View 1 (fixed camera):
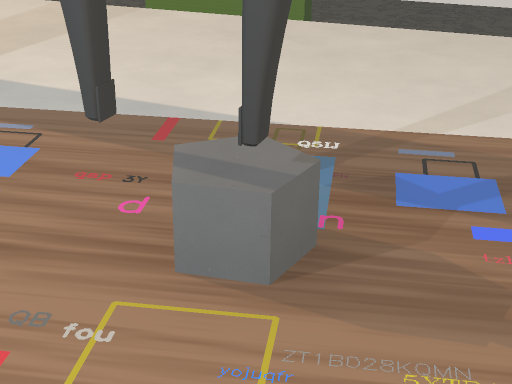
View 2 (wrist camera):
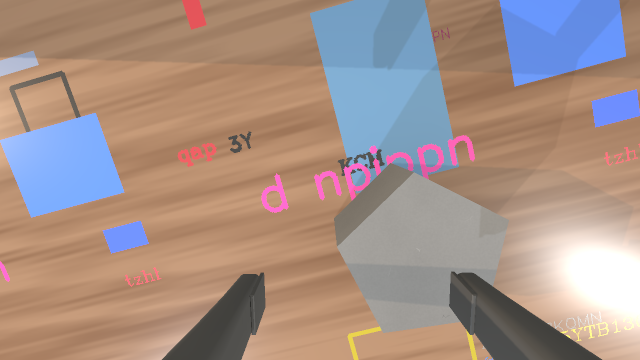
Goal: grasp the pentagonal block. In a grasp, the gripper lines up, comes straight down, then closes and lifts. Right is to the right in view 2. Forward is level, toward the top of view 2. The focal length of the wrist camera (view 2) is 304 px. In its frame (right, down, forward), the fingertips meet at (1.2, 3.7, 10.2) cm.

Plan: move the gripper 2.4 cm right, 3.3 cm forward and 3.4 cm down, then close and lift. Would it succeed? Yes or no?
No

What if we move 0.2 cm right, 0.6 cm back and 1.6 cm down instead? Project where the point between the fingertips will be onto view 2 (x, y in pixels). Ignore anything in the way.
(357, 283)
